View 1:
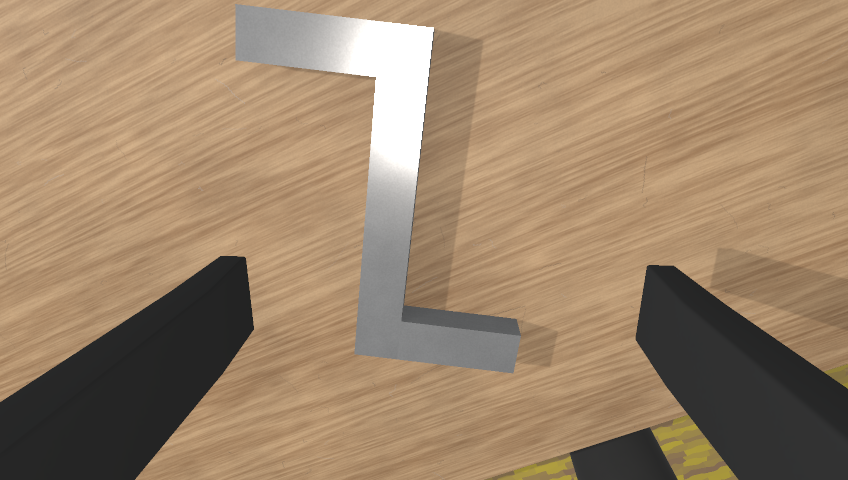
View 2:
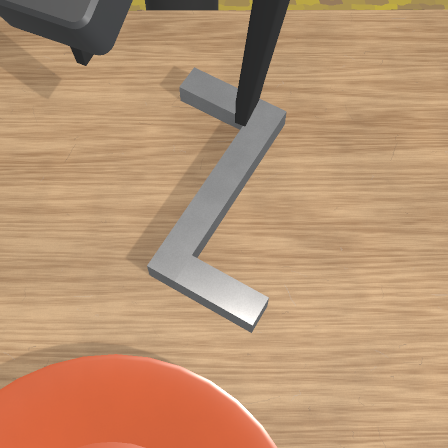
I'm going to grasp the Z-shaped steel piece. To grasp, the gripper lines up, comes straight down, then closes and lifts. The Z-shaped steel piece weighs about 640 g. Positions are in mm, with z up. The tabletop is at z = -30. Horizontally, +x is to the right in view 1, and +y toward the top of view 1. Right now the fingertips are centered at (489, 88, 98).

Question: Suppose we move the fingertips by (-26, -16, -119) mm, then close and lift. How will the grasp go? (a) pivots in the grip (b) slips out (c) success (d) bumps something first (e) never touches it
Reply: c
